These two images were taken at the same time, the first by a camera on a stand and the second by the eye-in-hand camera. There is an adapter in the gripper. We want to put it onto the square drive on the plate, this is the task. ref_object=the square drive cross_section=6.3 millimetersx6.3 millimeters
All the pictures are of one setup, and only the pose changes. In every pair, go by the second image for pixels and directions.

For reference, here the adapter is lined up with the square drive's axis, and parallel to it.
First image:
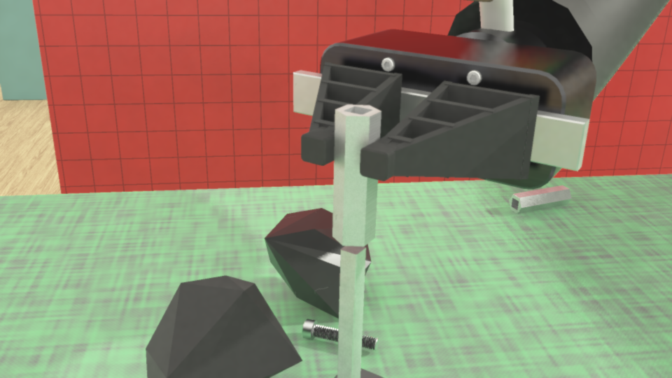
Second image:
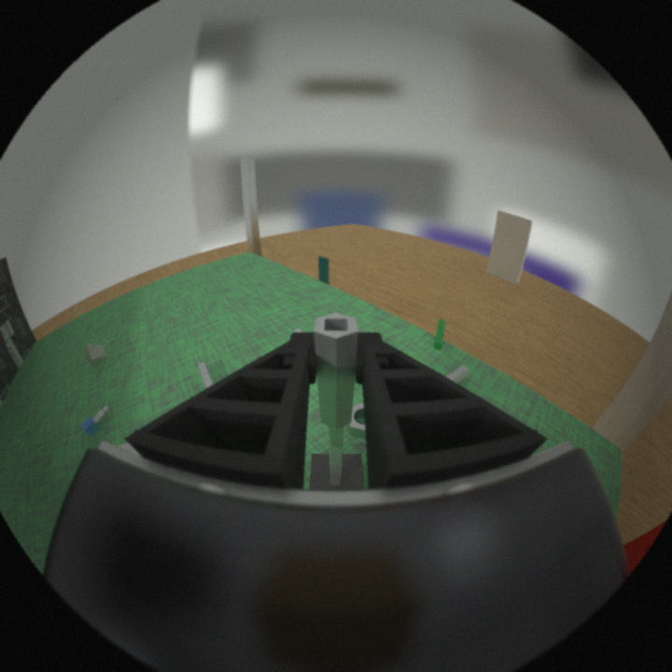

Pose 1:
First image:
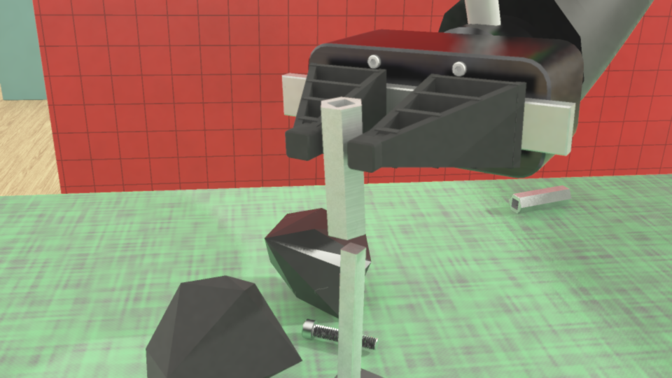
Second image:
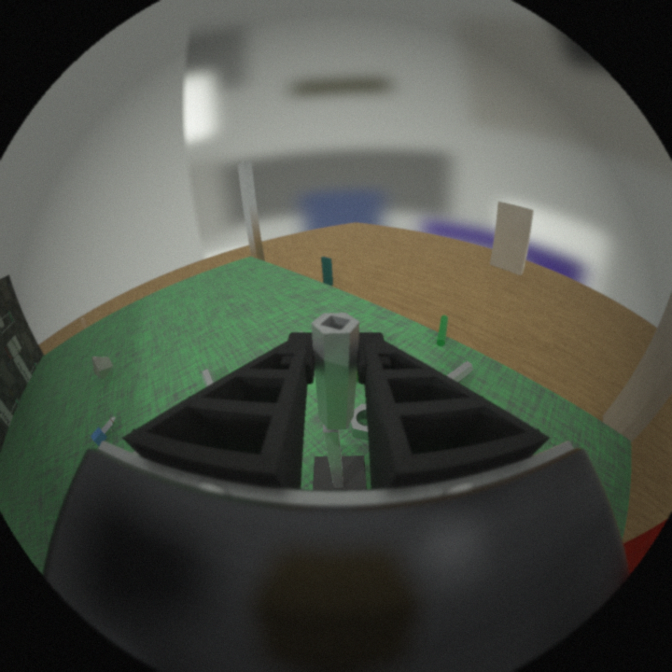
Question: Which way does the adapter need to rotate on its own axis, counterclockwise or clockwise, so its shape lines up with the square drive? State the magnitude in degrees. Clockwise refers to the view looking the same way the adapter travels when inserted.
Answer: Counterclockwise, 27.4°
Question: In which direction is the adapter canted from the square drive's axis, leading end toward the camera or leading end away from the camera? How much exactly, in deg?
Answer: Toward, 2.4°

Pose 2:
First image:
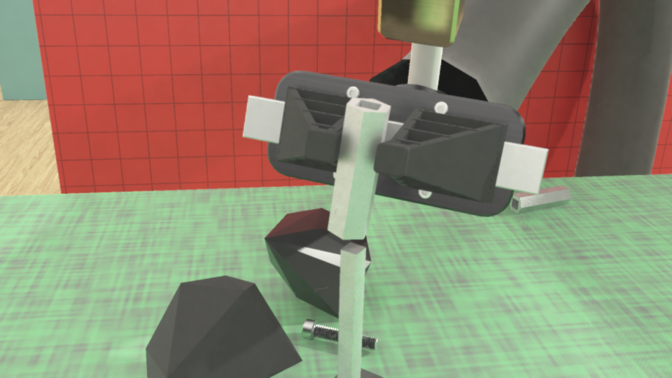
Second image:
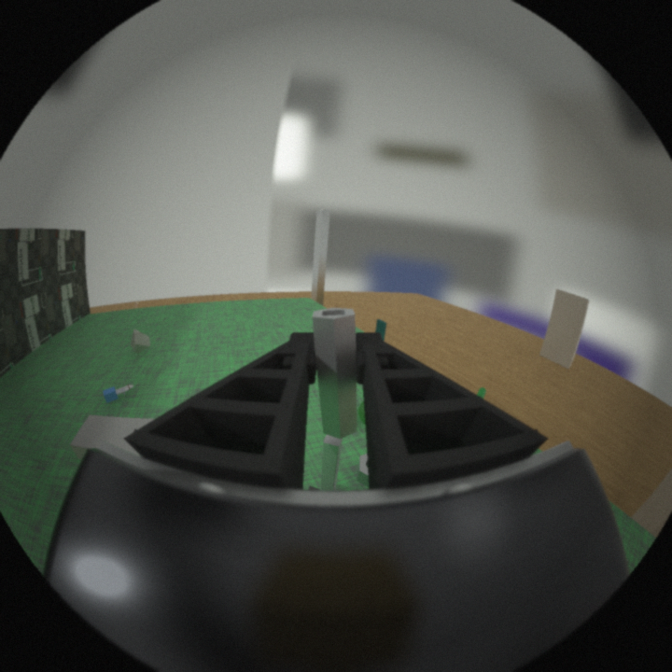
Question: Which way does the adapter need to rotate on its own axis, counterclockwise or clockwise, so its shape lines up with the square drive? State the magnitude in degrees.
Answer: Clockwise, 17.8°
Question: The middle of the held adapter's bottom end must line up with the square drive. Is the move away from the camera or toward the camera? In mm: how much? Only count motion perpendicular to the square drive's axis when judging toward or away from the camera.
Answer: Toward, 0.3 mm
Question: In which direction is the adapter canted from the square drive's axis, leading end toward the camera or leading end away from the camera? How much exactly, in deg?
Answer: Toward, 0.2°

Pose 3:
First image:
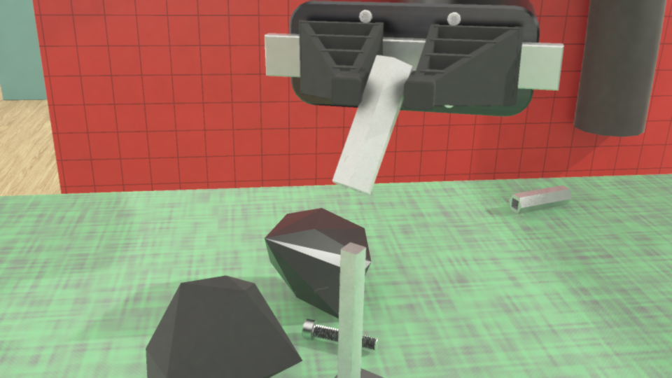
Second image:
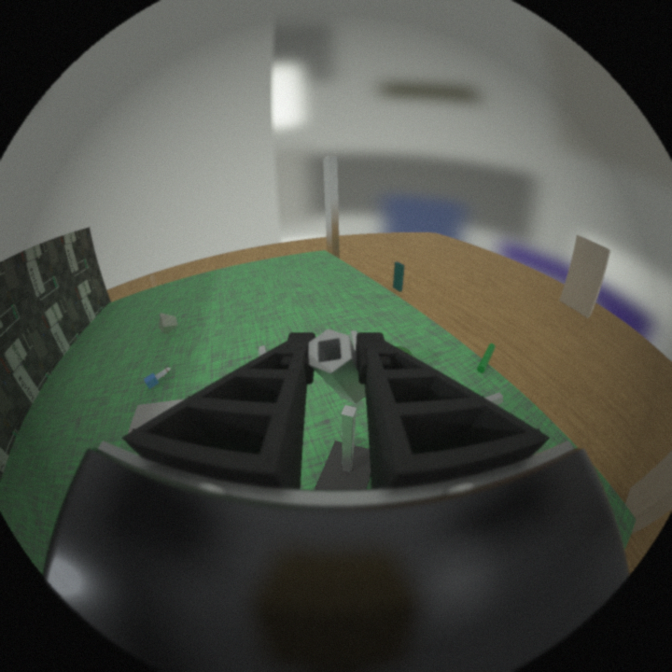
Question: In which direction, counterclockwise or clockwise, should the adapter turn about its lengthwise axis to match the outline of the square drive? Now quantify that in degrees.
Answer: Clockwise, 19.0°
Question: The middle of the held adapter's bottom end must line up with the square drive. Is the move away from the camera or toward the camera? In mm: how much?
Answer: Away, 3.0 mm
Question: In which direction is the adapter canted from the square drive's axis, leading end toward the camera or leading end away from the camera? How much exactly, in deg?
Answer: Away, 28.6°

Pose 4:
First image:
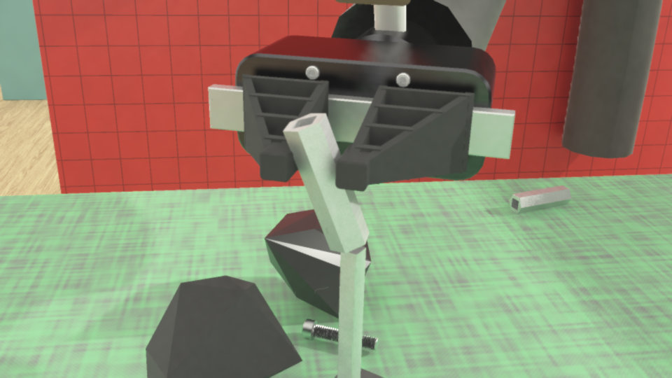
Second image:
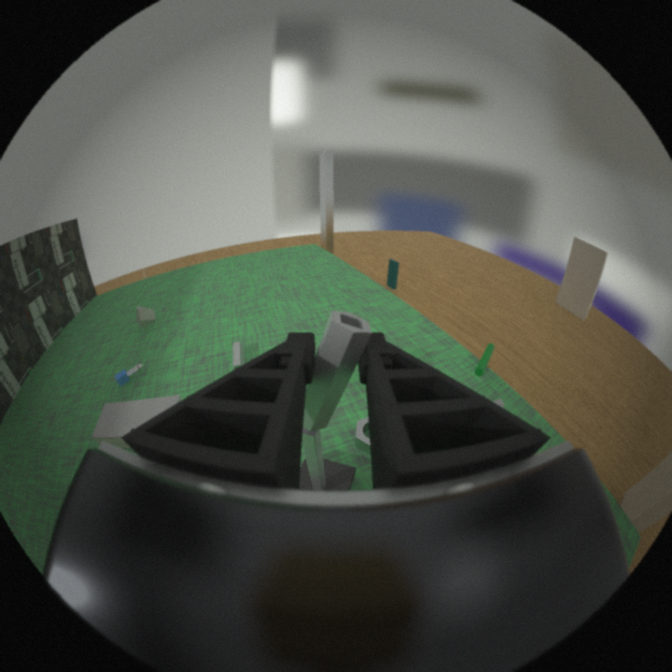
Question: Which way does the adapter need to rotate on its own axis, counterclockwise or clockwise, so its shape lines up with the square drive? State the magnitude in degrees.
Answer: Clockwise, 18.3°
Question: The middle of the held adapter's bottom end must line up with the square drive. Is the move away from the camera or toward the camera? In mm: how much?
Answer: Toward, 2.3 mm
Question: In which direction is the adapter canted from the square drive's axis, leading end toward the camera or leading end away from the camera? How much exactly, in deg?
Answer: Toward, 3.1°
